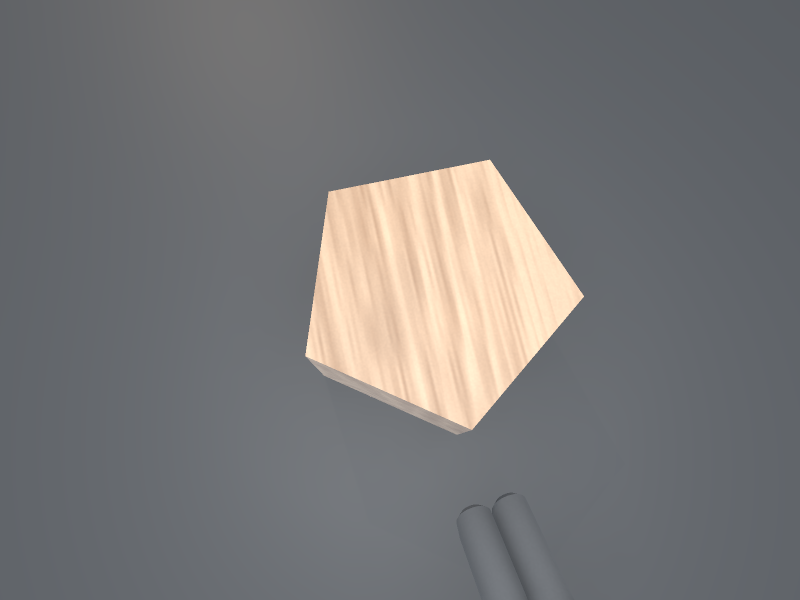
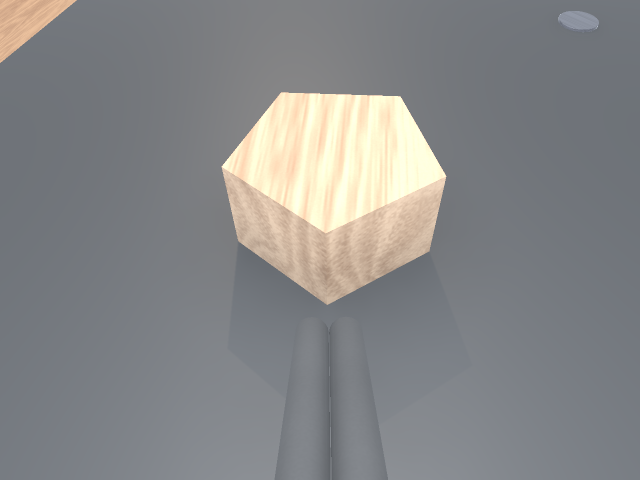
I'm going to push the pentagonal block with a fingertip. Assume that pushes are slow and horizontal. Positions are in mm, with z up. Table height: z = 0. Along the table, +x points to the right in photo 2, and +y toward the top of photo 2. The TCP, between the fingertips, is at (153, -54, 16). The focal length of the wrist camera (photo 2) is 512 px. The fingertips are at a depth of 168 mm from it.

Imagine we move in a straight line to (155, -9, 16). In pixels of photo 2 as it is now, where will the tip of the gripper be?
(333, 239)

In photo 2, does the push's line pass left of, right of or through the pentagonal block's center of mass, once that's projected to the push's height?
Through it

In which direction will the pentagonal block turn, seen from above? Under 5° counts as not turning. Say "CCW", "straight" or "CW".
straight
